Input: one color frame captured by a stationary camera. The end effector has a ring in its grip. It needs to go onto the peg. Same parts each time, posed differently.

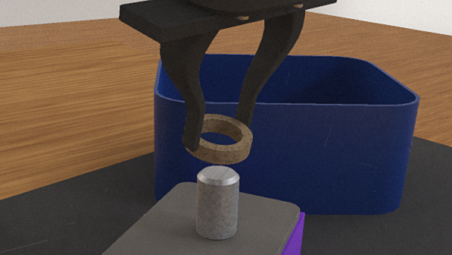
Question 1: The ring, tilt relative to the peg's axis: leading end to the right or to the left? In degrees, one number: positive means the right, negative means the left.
-7.9
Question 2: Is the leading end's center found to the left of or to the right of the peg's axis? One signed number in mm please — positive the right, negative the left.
-1.6
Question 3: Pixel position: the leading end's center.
(216,145)
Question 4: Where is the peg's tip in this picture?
(218,172)
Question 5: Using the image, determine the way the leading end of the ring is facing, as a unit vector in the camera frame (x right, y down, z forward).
[-0.15, 0.82, 0.55]

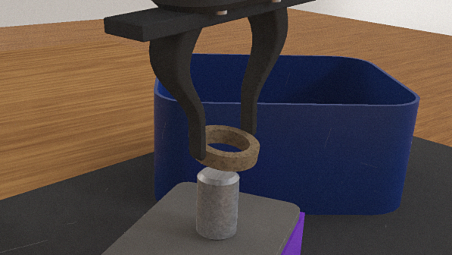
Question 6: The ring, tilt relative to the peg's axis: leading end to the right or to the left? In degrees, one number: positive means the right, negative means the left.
-7.2
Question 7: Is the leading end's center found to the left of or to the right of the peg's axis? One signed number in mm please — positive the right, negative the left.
2.1
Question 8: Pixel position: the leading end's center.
(223,154)
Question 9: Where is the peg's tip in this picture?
(218,172)
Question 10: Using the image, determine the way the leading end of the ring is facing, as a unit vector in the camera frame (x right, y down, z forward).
[-0.14, 0.87, 0.47]

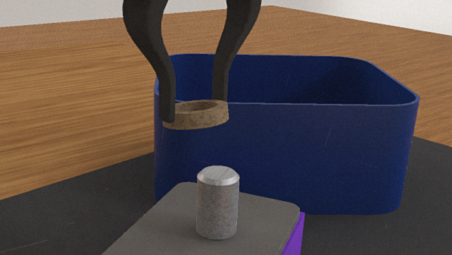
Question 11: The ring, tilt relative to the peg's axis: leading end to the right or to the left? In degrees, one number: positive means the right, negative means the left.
7.1
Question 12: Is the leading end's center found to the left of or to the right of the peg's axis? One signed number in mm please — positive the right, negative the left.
-11.6
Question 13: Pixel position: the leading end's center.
(195,121)
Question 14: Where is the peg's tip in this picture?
(218,172)
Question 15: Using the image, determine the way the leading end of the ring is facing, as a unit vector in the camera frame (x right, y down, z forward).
[0.10, 0.96, 0.27]

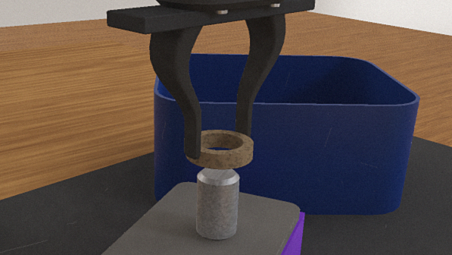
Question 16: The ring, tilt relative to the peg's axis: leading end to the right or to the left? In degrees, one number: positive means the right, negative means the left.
0.0
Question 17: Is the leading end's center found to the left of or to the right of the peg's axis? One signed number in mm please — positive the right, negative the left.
0.0
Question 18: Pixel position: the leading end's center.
(219,156)
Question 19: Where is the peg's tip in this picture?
(218,172)
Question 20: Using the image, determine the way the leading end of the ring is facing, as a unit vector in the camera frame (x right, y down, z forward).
[-0.02, 0.92, 0.38]

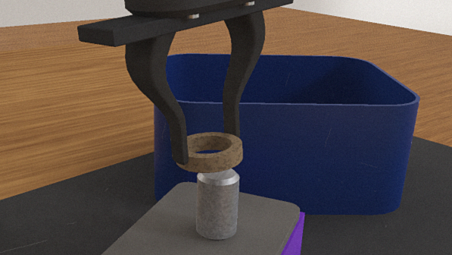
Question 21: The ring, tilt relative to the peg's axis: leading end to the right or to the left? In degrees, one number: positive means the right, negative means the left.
5.2
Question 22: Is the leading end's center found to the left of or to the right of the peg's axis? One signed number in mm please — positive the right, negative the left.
-4.7
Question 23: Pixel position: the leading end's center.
(209,158)
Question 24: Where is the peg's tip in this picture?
(218,172)
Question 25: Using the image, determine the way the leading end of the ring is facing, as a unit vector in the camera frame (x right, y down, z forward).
[0.07, 0.92, 0.39]

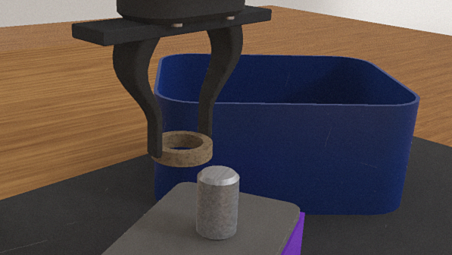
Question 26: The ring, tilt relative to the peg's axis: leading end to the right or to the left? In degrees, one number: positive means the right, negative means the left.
0.0
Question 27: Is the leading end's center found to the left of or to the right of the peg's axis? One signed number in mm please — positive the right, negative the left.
-18.6
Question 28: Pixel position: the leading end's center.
(181,155)
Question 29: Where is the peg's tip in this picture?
(218,172)
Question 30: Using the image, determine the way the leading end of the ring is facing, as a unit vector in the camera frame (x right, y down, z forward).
[-0.02, 0.92, 0.38]

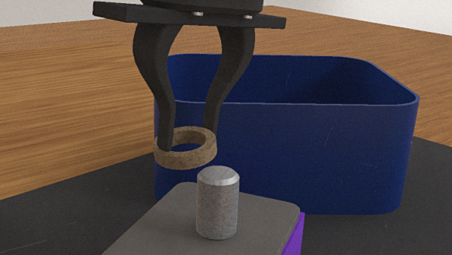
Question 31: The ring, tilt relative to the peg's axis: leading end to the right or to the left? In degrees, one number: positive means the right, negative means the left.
6.7
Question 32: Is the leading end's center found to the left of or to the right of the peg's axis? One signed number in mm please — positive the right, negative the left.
-16.4
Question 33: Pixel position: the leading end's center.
(185,153)
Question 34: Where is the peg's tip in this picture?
(218,172)
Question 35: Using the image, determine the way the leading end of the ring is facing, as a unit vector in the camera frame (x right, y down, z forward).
[0.09, 0.87, 0.49]

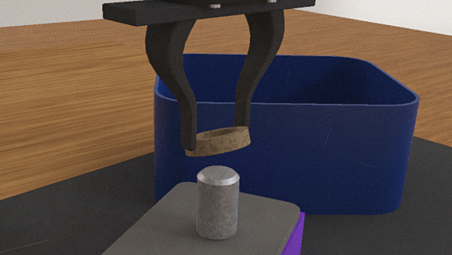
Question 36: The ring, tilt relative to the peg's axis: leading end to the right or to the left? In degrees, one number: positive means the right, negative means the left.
13.1
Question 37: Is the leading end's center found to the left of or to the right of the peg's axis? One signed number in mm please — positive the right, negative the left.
-0.6
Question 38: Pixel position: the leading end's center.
(218,148)
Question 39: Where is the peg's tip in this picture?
(218,172)
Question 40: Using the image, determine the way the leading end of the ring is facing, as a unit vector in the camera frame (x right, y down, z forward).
[0.19, 0.97, 0.16]
